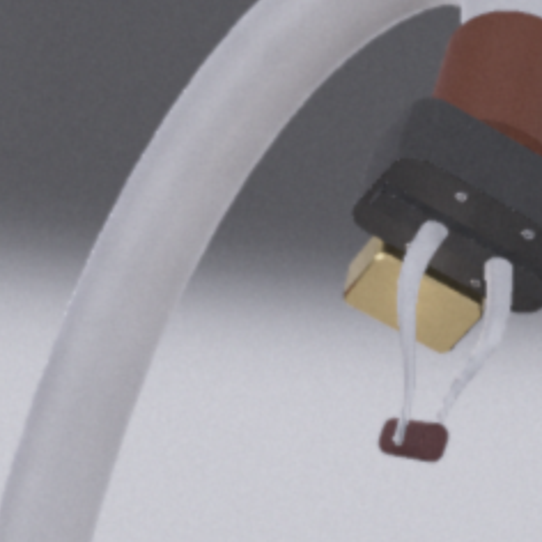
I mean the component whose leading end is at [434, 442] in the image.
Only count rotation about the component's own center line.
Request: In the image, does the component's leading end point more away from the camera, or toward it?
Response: toward
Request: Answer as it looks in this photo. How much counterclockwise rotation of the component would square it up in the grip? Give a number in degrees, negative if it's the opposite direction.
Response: -7
